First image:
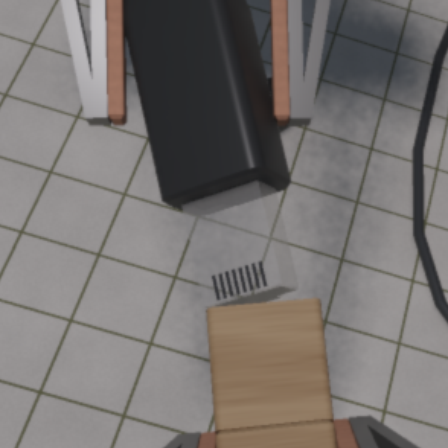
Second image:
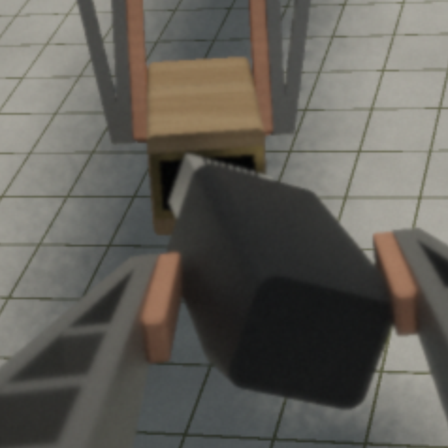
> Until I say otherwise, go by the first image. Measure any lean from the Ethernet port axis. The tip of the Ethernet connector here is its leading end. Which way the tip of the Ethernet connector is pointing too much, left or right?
It points too much to the right.
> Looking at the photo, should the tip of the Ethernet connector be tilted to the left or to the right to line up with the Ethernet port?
To the left.
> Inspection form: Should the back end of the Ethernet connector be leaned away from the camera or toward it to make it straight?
The back end should be leaned 8° away from the camera.
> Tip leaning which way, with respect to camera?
Away from the camera.
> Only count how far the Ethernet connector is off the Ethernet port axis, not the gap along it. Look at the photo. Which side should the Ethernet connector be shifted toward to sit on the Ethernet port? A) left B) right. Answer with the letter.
B
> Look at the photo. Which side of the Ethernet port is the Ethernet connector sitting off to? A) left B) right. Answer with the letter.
A
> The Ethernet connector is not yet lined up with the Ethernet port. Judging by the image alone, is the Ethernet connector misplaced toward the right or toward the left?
Toward the left
